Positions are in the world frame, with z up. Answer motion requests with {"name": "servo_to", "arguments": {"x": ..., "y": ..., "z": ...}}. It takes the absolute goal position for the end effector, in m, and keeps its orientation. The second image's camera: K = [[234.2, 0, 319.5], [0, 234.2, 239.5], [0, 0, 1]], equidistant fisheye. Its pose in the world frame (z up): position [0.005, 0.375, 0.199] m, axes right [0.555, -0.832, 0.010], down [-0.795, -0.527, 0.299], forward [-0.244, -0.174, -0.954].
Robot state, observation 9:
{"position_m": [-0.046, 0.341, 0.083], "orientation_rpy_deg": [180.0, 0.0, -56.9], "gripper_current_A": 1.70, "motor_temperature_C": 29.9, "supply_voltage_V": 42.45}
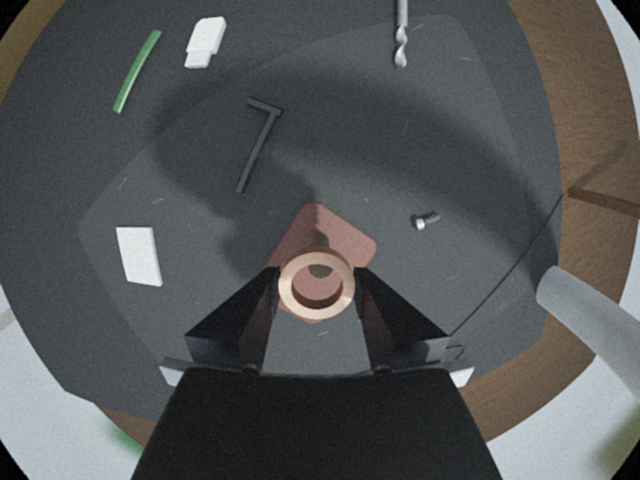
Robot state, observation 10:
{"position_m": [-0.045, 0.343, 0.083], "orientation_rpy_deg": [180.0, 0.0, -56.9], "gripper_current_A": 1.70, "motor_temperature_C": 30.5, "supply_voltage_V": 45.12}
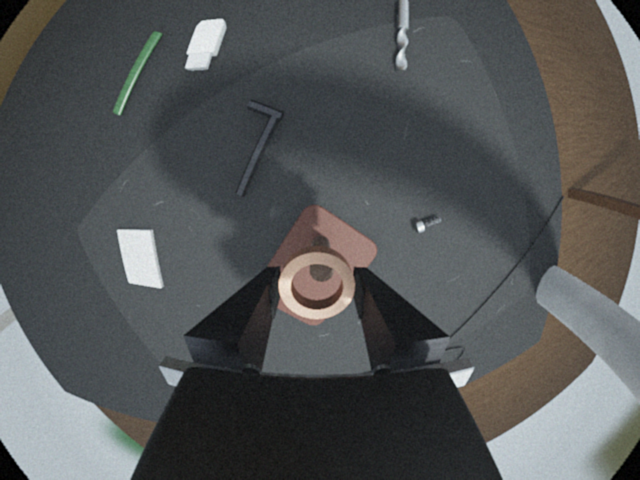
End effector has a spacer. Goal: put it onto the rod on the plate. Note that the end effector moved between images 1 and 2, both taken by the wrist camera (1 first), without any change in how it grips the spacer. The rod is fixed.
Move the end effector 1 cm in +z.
{"name": "servo_to", "arguments": {"x": -0.045, "y": 0.343, "z": 0.093}}
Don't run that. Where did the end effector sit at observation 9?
[-0.046, 0.341, 0.083]
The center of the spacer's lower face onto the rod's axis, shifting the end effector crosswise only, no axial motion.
{"name": "servo_to", "arguments": {"x": -0.047, "y": 0.338, "z": 0.083}}
